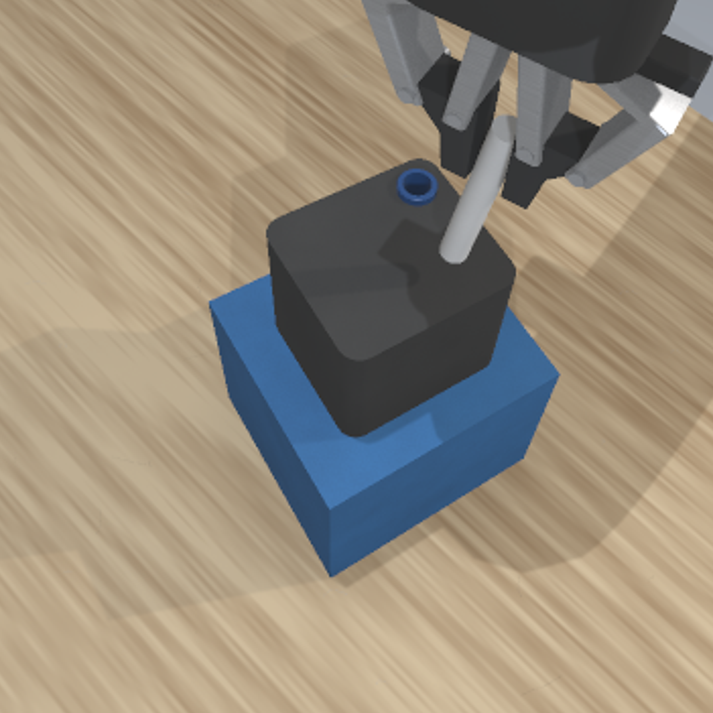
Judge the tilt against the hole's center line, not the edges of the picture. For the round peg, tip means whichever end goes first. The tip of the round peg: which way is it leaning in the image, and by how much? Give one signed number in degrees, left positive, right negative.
7°
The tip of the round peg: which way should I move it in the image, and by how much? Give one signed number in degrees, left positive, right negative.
-7°
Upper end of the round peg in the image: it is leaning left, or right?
right
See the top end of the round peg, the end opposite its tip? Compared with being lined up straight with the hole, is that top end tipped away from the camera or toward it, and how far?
Toward the camera, 3 degrees.
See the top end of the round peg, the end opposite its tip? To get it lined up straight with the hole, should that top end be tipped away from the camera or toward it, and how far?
Away from the camera, 3 degrees.
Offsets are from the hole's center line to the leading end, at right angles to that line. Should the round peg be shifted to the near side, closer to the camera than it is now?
No
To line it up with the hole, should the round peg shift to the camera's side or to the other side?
the other side
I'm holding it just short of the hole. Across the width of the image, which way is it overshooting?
To the right.
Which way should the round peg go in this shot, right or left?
It should go left.
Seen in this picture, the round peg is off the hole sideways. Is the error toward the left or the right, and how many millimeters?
Toward the right, 16.0 mm
